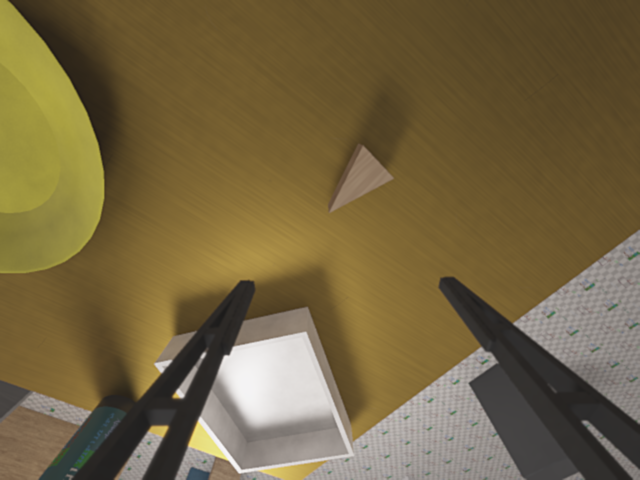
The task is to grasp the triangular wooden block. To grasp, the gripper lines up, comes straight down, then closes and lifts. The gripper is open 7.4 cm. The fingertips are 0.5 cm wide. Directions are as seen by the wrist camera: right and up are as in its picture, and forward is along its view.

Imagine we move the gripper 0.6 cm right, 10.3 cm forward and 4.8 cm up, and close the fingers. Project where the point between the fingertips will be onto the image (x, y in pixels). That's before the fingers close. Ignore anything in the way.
(340, 202)

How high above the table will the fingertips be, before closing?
1.7 cm

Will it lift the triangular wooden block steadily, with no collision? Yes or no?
Yes
